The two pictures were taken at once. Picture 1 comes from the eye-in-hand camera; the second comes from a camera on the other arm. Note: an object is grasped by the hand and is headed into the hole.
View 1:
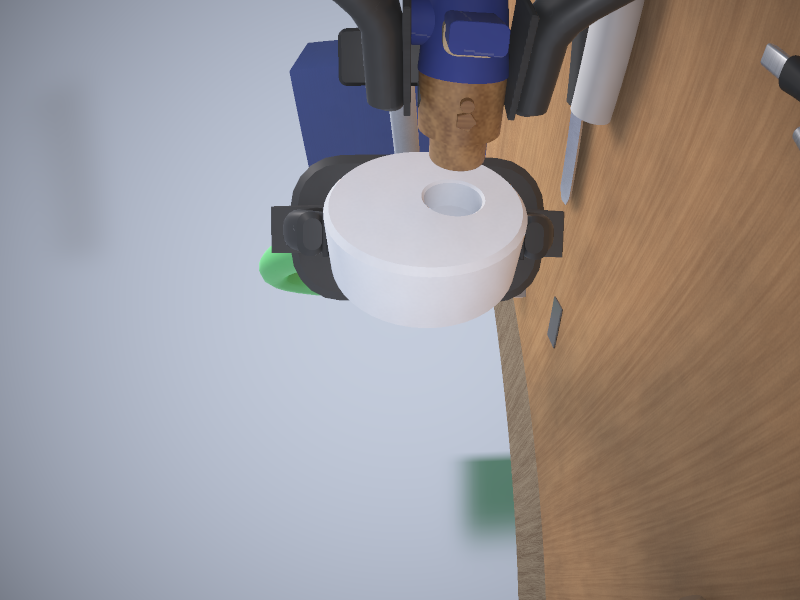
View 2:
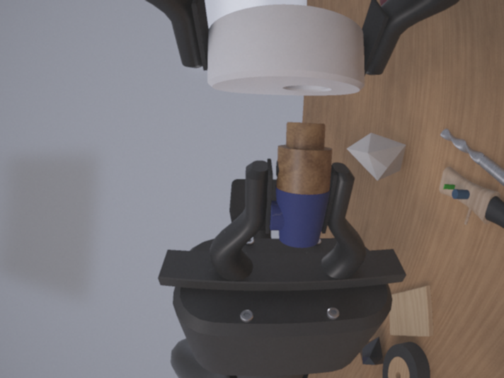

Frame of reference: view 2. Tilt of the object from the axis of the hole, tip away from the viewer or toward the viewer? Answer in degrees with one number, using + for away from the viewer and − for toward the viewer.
0.1
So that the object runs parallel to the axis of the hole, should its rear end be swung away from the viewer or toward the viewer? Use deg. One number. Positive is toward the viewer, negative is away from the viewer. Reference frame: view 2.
-0.1
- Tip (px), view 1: (456, 157)
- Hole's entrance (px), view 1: (453, 196)
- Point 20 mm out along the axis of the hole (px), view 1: (460, 119)
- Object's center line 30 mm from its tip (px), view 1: (466, 24)
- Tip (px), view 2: (306, 122)
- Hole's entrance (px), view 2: (307, 88)
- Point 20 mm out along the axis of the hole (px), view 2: (305, 152)
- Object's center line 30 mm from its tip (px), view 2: (301, 214)
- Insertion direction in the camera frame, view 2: [0.01, -0.97, -0.26]
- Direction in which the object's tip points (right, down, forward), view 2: [0.01, -0.97, -0.26]
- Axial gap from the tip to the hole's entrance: 10.7 mm
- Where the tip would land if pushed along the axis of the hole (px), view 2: (306, 88)
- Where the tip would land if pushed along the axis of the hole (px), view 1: (452, 196)
